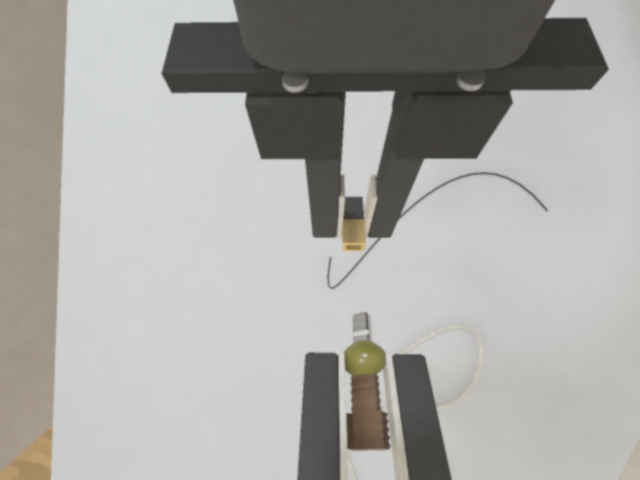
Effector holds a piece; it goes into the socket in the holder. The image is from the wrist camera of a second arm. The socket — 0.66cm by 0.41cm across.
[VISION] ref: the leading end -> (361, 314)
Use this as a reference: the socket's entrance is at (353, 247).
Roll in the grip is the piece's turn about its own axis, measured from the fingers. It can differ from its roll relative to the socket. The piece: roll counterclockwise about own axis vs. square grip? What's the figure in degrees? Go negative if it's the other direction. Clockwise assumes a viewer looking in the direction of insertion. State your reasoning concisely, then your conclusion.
Across its leading end, its midline runs from (354, 316) to (368, 313)
Square in the fingers, that would run from (353, 314) to (368, 314)
So it's rolled about 28° counterclockwise
Final answer: 28
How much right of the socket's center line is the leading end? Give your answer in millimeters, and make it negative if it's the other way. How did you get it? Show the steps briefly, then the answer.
Leading end at (361, 314), socket at (353, 247)
Gap along the axis ≈ 29.0 mm
Pushed straight in, it lands at (357, 244)
Its miss has a component of 4.2 px right
Scale that way ≈ 2.49 px/mm
Offset = 4.2 / 2.49 = 1.7 mm
Final answer: 1.7
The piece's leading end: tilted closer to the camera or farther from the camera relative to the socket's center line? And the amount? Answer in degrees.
5 degrees farther
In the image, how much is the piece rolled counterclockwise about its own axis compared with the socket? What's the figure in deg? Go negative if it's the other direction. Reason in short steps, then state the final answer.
Across its leading end, its midline runs from (354, 316) to (368, 313)
Matched to the socket, that would run from (353, 314) to (368, 314)
So it's rolled about 28° counterclockwise
Final answer: 28
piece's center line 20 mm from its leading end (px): (364, 372)
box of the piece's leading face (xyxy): [353, 311, 369, 317]
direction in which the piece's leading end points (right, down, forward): [0.02, -0.81, 0.59]
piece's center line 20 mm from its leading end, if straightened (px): (364, 373)
